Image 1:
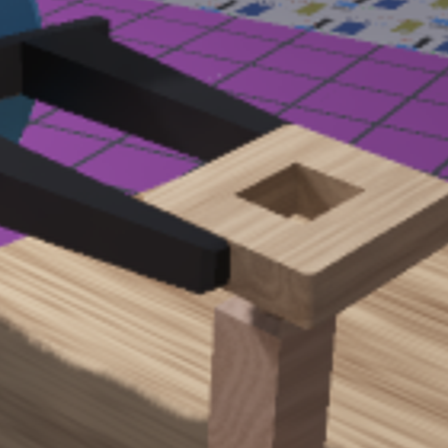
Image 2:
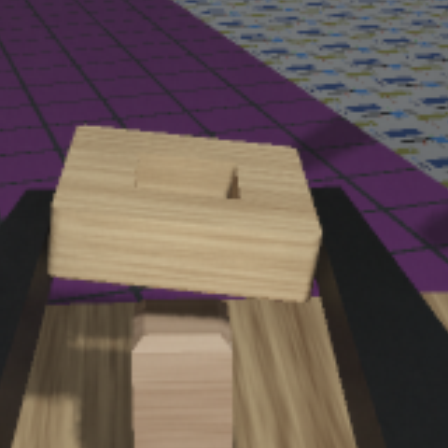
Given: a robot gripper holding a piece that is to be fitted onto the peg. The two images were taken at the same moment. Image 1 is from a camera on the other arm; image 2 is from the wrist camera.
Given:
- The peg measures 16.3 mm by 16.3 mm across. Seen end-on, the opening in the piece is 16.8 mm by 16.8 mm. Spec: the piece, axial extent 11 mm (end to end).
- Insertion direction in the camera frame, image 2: [0.02, 0.94, 0.33]
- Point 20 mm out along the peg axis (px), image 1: (283, 201)
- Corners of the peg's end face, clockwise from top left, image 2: (145, 299), (216, 298), (219, 334), (143, 335)
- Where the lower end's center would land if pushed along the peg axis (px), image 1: (295, 308)
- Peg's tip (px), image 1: (276, 299)
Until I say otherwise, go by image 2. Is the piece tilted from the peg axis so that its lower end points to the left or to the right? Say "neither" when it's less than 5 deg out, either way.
Left
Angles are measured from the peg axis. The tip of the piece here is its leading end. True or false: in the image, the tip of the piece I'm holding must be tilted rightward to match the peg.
True
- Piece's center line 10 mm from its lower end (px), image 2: (186, 180)
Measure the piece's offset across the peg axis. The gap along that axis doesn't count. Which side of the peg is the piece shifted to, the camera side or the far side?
The far side, 4.5 mm.
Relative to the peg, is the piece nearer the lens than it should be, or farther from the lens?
Farther
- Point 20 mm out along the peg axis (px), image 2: (179, 206)
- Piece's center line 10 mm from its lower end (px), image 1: (299, 197)
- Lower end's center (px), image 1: (299, 246)
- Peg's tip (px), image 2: (181, 316)
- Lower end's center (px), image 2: (179, 236)
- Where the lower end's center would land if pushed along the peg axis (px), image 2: (180, 303)
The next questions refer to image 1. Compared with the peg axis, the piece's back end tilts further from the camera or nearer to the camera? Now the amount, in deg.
Nearer, 6 deg
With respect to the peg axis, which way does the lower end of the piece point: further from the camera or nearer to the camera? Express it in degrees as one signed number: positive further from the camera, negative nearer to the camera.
6
